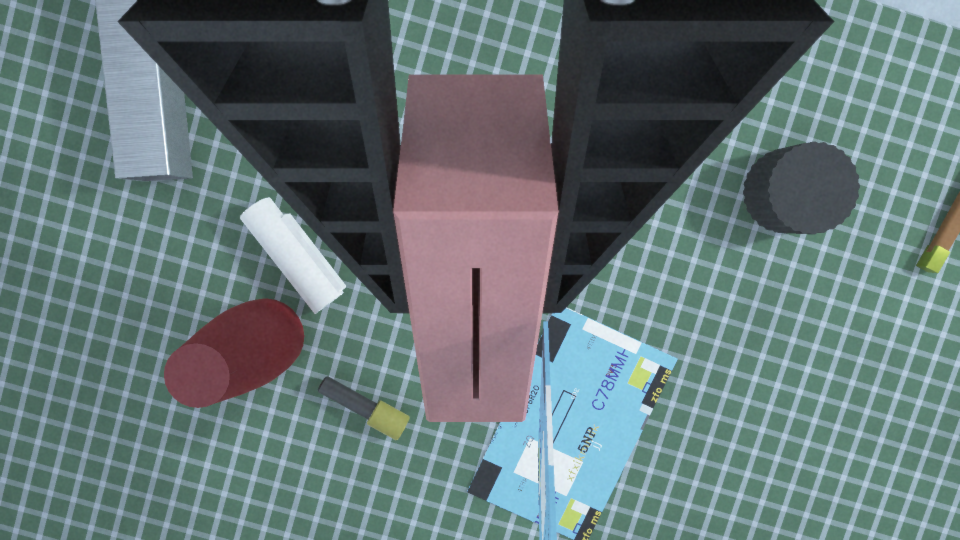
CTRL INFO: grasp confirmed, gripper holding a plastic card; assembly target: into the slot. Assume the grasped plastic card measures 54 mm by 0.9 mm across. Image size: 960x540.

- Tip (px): [542, 396]
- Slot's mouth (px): [476, 345]
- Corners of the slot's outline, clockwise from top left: [471, 271], [480, 271], [479, 398], [473, 398]
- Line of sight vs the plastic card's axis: 56 degrees
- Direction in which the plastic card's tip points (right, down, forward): [0.05, -0.70, 0.71]
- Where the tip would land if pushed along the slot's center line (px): [540, 379]
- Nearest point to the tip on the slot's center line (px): [476, 363]

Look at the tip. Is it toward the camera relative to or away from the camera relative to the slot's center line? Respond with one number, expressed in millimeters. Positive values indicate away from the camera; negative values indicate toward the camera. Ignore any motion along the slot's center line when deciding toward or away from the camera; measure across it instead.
17

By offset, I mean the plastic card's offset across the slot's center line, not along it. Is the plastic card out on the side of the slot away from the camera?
Yes

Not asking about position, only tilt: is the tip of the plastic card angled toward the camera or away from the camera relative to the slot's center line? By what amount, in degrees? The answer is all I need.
Away, 8 degrees

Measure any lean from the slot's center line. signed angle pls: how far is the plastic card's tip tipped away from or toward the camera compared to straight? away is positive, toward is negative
+8°

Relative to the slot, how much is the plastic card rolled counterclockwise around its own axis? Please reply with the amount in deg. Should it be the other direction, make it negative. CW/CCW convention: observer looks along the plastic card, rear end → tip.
3

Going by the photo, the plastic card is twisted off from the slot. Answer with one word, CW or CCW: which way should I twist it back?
CW

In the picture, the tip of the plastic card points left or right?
right

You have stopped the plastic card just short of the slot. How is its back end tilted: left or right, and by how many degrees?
Left, 3°

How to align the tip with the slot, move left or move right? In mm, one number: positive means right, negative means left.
-14

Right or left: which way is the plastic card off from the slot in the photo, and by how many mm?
Right, 14 mm
